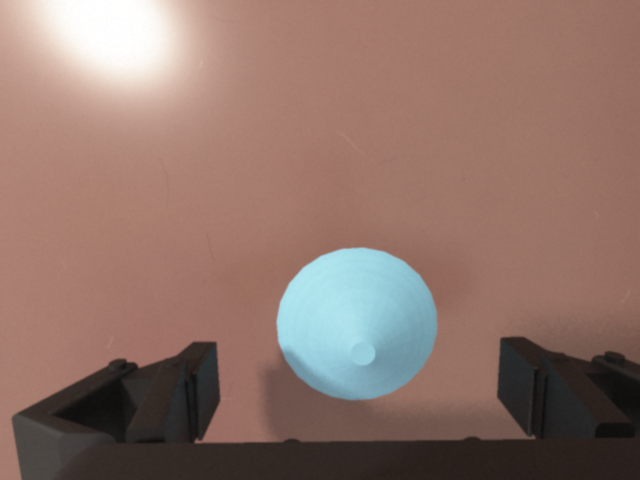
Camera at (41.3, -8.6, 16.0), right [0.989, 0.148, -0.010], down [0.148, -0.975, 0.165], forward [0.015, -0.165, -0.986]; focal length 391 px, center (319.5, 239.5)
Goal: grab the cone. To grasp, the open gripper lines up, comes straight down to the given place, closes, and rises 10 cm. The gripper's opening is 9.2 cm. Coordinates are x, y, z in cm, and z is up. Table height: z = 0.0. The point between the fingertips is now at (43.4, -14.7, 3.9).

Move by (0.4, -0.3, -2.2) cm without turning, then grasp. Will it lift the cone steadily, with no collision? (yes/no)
no

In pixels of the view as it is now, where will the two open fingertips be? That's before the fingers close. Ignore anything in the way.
(242, 352) and (480, 349)

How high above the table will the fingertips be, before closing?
1.7 cm
